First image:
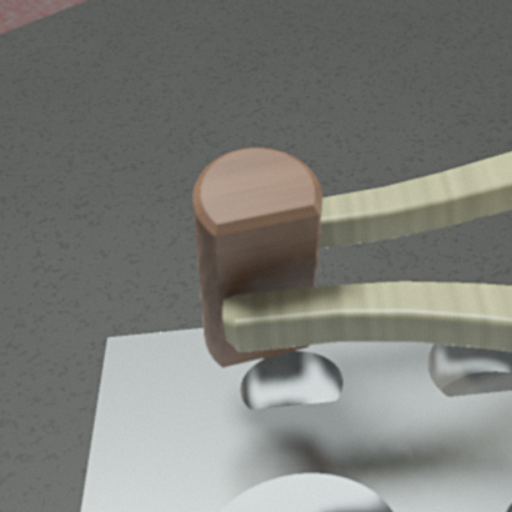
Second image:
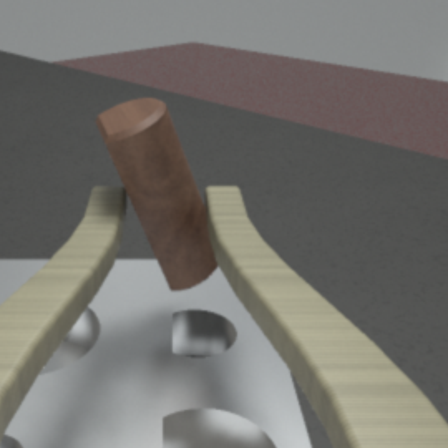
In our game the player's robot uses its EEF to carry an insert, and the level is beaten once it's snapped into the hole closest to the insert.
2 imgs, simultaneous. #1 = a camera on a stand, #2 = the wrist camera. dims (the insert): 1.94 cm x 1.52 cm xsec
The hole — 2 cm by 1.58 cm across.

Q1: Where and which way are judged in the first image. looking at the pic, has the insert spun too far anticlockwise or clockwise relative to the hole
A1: anticlockwise

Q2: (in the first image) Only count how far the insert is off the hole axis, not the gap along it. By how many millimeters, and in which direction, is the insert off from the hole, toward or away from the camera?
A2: 2.4 mm toward the camera

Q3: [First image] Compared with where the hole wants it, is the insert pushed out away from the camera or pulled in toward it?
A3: Pulled in

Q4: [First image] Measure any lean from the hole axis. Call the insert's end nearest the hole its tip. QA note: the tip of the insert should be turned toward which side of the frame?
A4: Right

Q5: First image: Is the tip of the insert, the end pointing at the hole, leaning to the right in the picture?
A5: No

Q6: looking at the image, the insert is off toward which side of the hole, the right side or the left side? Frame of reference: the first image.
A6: the left side

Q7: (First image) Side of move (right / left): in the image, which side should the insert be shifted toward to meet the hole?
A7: Right

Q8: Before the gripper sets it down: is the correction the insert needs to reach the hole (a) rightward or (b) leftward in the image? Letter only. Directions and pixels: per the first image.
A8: a

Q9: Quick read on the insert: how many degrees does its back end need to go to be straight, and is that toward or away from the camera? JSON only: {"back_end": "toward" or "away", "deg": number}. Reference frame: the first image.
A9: {"back_end": "away", "deg": 20}

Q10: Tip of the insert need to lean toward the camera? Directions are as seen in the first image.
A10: Yes

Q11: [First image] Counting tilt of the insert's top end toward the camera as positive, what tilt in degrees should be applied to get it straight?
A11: -20°
